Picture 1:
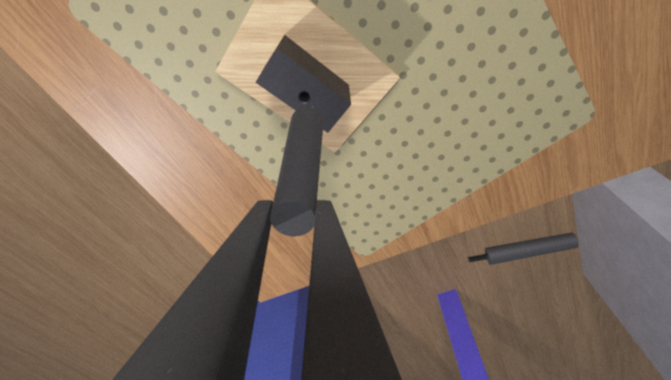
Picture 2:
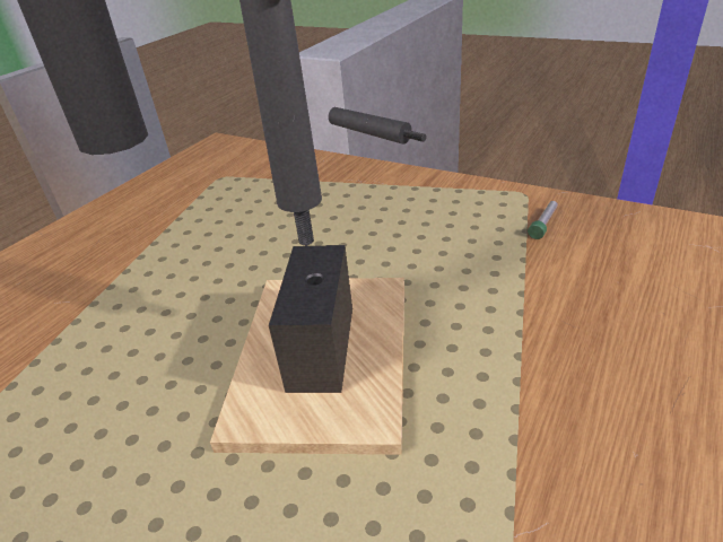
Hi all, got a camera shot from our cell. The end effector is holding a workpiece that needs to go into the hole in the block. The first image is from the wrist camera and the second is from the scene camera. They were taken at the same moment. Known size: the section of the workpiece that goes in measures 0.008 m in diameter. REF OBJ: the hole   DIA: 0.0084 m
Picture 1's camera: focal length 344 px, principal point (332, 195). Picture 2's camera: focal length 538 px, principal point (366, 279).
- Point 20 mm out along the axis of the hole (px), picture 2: (309, 247)
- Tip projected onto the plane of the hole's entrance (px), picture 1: (310, 98)
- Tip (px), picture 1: (309, 109)
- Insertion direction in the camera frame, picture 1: [0.00, -0.58, 0.81]
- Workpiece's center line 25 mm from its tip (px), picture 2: (299, 198)
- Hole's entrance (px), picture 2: (314, 279)
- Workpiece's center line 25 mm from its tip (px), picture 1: (306, 123)
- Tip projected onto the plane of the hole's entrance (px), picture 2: (312, 274)
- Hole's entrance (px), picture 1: (304, 97)
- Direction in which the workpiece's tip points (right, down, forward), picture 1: [0.00, -0.58, 0.81]
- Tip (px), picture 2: (306, 241)
